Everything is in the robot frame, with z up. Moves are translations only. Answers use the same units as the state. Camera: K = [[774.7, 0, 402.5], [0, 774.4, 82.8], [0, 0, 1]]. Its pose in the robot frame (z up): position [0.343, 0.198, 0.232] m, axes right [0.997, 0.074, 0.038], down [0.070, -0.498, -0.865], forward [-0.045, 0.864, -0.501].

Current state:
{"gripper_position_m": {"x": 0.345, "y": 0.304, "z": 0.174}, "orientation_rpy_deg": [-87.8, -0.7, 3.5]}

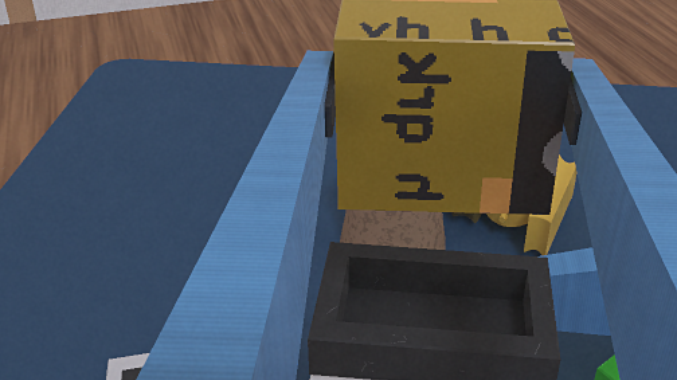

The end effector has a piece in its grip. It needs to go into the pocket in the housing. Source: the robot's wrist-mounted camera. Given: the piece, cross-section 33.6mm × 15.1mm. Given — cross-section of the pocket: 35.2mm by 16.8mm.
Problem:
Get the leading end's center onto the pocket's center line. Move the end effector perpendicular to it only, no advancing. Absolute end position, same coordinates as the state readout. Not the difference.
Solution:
{"x": 0.345, "y": 0.306, "z": 0.174}
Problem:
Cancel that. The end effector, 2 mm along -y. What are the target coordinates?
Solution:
{"x": 0.345, "y": 0.302, "z": 0.174}
